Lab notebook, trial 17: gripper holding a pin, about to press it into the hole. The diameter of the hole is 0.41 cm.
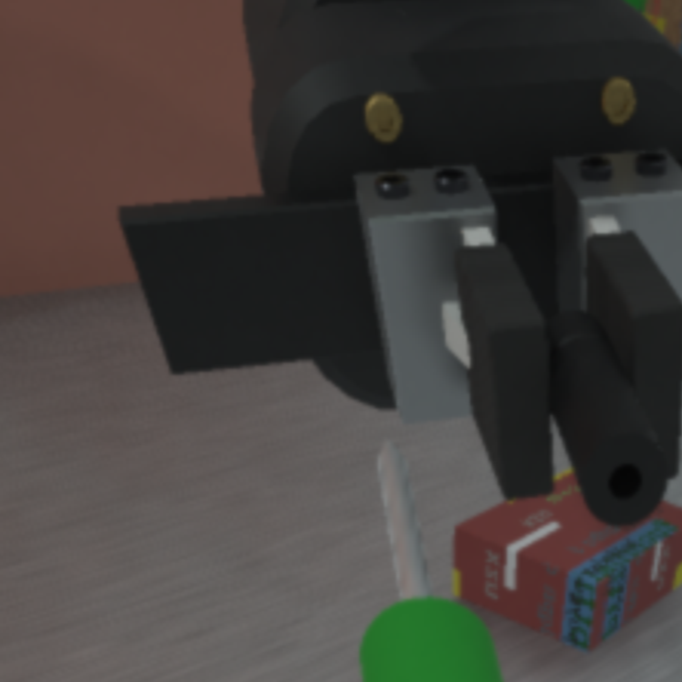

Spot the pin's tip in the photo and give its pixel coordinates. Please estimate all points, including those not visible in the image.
(388, 442)

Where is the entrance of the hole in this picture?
(625, 482)

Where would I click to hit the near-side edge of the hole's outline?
(621, 464)

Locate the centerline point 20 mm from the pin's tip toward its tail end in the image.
(408, 552)

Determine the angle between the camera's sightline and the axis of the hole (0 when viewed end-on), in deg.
30

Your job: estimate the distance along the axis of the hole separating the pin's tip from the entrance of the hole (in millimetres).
7.9

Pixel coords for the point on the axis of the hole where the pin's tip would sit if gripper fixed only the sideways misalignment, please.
(640, 518)

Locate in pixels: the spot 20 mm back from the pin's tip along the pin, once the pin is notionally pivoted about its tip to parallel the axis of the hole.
(408, 552)

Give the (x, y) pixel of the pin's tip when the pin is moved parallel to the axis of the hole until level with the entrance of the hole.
(381, 404)

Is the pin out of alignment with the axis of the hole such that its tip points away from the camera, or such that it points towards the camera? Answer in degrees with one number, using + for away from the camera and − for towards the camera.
0

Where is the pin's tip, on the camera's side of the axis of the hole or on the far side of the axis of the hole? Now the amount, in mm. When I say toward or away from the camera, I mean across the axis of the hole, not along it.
16.5 mm to the camera's side

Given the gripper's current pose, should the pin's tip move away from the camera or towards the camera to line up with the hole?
Away

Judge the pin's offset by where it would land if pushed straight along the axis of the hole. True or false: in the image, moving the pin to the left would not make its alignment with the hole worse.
False

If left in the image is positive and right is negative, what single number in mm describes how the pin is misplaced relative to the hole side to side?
+23.3 mm
